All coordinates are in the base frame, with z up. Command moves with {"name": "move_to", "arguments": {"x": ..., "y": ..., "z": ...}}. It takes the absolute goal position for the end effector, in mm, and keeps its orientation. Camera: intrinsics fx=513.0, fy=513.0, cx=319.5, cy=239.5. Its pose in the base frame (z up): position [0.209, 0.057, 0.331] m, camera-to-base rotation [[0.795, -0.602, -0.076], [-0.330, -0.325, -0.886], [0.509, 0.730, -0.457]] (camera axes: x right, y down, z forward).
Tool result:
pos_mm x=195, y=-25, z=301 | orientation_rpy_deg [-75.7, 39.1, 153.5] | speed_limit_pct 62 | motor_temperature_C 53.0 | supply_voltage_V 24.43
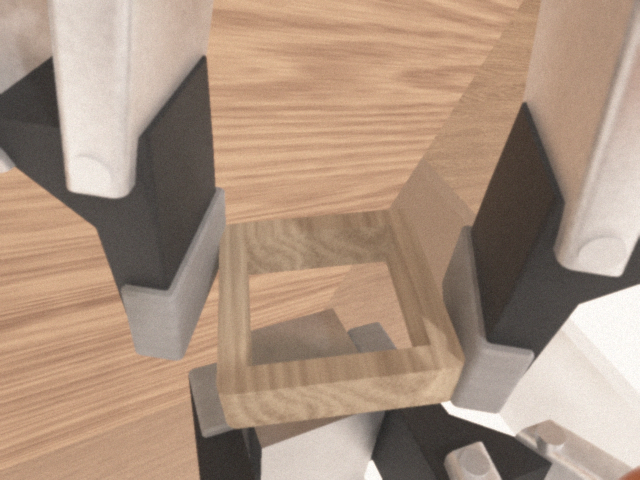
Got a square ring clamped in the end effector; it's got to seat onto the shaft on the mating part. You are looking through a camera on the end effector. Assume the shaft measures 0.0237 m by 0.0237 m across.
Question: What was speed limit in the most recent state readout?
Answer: 62%

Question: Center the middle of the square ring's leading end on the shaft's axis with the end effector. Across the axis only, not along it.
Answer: {"name": "move_to", "arguments": {"x": 192, "y": -23, "z": 300}}

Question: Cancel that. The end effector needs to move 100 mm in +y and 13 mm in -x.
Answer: {"name": "move_to", "arguments": {"x": 182, "y": 75, "z": 301}}
